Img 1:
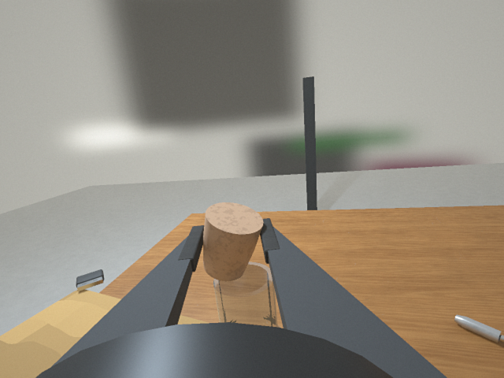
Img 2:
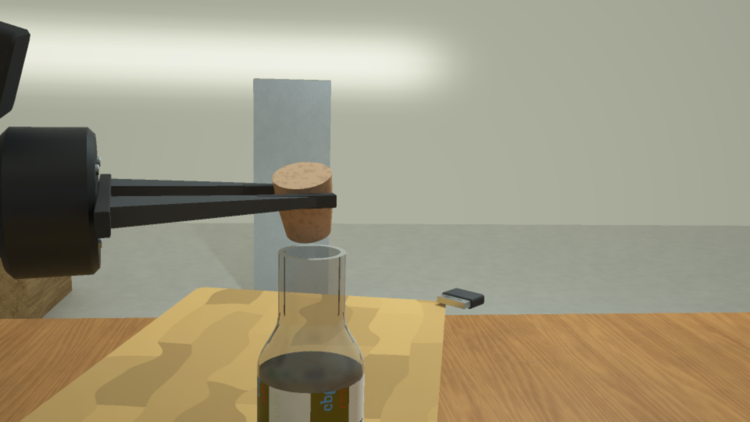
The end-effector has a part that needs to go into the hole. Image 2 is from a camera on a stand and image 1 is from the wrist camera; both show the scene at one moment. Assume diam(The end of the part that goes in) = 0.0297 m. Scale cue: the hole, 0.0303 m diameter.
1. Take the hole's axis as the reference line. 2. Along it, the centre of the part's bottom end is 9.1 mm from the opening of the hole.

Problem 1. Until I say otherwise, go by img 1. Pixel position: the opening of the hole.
(243, 277)
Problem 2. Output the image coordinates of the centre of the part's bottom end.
(224, 265)
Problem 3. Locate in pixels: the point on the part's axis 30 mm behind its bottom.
(233, 224)
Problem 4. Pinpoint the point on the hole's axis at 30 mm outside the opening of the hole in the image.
(238, 232)
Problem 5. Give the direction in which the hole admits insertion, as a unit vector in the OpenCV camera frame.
[0.09, 0.96, 0.28]
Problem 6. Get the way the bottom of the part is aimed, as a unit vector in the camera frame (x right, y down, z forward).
[-0.21, 0.87, 0.44]
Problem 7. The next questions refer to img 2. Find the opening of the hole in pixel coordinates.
(312, 251)
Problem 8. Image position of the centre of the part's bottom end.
(308, 231)
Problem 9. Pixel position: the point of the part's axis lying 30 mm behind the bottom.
(302, 182)
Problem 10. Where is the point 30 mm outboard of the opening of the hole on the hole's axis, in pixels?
(312, 196)
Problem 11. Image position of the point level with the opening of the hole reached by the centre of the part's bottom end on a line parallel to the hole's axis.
(308, 247)
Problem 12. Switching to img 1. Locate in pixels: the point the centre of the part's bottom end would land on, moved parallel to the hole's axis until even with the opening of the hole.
(226, 278)
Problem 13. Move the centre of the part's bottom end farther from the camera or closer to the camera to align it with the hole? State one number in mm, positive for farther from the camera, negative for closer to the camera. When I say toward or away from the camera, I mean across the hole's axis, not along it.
-2
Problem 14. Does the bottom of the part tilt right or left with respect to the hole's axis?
Left
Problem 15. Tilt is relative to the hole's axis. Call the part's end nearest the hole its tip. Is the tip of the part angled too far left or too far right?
Too far left
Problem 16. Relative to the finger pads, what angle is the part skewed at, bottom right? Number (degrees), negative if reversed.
-17
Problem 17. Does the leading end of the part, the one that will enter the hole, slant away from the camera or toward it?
away
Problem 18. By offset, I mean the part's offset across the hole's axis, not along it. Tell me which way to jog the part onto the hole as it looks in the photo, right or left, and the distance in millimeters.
Right, 10 millimeters
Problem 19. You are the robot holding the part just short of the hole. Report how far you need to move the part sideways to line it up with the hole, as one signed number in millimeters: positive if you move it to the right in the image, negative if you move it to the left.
+10 mm
